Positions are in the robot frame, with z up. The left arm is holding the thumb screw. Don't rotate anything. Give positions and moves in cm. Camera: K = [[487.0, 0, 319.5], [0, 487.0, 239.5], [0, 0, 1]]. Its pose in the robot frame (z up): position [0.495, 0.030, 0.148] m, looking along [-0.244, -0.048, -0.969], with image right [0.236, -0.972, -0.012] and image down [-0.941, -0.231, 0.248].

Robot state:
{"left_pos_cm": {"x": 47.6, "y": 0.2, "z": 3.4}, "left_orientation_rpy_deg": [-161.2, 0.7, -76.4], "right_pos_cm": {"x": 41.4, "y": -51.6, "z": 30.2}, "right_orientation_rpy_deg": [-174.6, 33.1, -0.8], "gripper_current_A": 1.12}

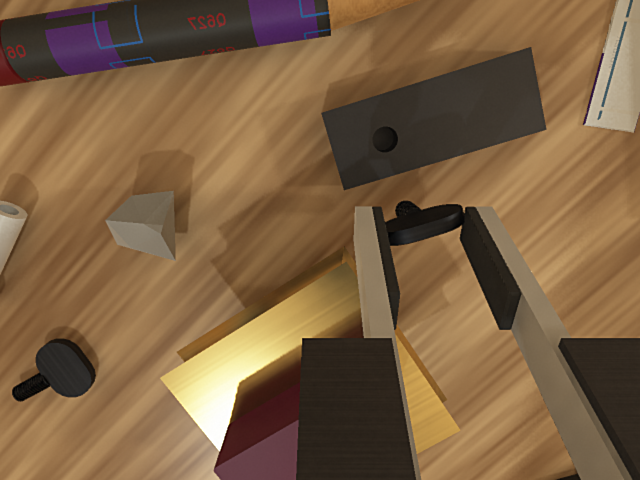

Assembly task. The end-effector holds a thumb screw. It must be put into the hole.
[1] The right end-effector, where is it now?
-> {"x": 41.4, "y": -51.6, "z": 30.2}
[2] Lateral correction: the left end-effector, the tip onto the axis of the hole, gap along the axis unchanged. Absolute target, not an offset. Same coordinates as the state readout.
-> {"x": 49.3, "y": 1.2, "z": 3.4}
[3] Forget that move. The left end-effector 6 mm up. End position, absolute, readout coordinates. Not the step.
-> {"x": 47.6, "y": 0.2, "z": 4.0}
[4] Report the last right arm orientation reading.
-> [-174.6, 33.1, -0.8]
